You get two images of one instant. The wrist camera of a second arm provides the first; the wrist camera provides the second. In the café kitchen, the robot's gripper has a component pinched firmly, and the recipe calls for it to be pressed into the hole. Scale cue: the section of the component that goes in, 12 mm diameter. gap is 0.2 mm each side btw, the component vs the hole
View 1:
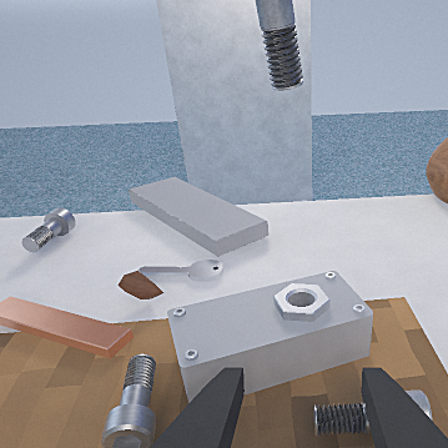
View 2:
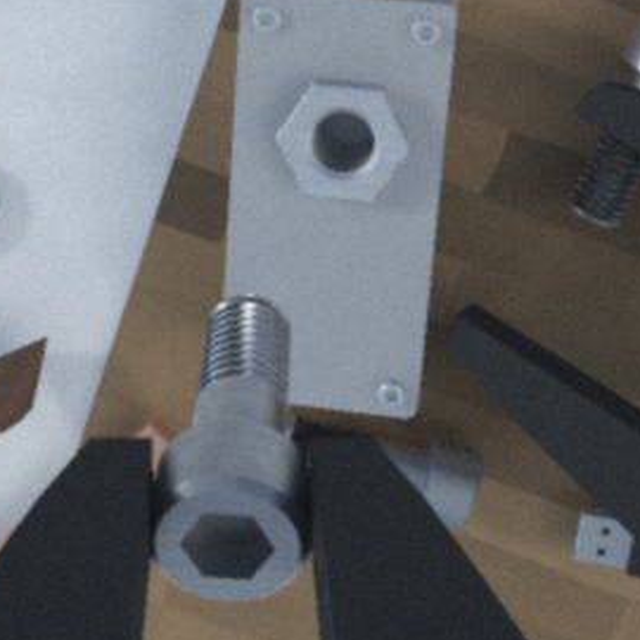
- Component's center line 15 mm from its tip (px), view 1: [279, 38]
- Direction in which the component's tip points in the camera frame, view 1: [0.15, 0.72, 0.68]
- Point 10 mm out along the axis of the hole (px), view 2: [337, 158]
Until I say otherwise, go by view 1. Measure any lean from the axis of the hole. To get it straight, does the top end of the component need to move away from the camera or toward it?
Away
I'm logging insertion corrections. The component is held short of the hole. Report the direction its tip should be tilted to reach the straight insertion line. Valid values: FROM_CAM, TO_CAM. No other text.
TO_CAM
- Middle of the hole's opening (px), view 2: [342, 144]
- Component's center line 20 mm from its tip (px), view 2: [240, 417]
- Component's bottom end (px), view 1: [287, 85]
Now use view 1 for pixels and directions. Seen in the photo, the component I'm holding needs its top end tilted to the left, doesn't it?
No
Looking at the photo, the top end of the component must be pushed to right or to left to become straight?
right
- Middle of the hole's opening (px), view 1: [301, 297]
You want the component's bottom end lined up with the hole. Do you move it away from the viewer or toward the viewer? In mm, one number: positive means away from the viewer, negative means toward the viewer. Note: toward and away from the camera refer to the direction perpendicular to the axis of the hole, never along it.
-3.9
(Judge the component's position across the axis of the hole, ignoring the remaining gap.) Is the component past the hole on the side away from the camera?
Yes
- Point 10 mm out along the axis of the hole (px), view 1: [301, 279]
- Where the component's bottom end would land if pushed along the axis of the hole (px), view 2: [318, 148]
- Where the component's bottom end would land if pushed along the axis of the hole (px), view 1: [295, 292]
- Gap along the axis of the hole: 89.7 mm
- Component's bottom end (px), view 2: [249, 328]
